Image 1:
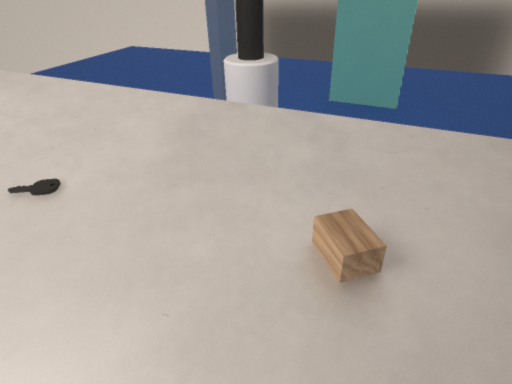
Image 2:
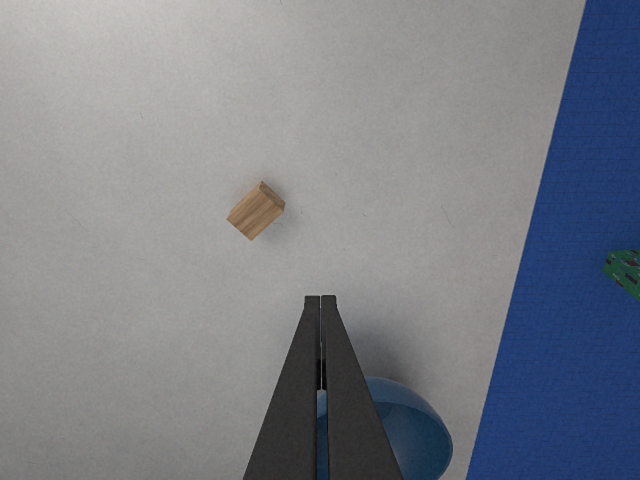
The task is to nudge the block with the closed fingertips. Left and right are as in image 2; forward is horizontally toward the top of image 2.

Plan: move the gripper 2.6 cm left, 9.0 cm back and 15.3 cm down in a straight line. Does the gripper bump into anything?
No
